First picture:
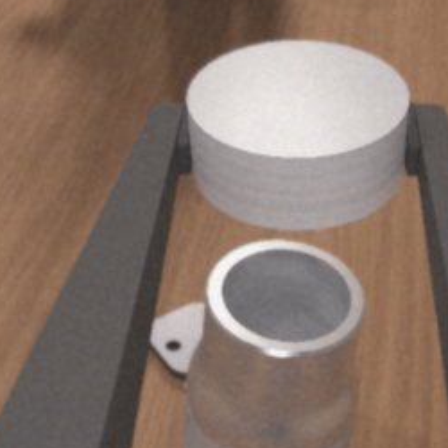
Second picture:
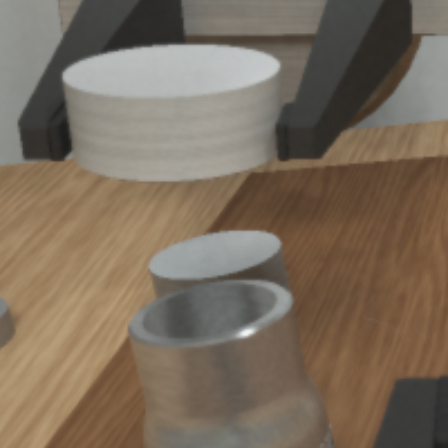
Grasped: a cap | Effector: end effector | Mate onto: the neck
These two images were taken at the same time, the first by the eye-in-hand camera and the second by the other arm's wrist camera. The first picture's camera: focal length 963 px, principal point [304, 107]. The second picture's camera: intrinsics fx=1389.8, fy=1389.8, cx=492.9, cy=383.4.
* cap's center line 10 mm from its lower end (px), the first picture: [298, 116]
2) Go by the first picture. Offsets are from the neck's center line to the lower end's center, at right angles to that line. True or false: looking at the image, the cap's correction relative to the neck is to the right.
True
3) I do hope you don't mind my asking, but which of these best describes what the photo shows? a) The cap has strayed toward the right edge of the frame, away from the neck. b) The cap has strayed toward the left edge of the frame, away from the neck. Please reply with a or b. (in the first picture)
b
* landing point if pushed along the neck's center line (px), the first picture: [280, 292]
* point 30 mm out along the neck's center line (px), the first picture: [304, 169]
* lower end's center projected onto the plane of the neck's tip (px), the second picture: [216, 309]
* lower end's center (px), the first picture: [298, 163]
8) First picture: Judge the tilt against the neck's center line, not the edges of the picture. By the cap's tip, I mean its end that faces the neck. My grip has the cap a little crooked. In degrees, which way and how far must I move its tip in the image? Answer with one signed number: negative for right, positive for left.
7°
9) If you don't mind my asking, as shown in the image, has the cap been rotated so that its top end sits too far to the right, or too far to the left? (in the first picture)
Its top end sits 7° too far to the left.
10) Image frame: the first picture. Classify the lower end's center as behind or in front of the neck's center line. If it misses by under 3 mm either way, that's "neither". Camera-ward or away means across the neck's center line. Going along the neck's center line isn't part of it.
neither
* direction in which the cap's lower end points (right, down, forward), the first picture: [0.00, 0.85, 0.53]
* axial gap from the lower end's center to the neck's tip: 31.2 mm
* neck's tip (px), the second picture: [209, 309]
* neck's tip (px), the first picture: [286, 292]
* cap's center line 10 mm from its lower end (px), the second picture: [175, 95]
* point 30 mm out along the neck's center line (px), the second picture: [176, 157]
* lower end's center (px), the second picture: [180, 149]
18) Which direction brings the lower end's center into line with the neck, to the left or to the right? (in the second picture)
left
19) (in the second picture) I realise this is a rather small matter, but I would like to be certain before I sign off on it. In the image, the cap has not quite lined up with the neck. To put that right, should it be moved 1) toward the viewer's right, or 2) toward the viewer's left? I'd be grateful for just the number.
2
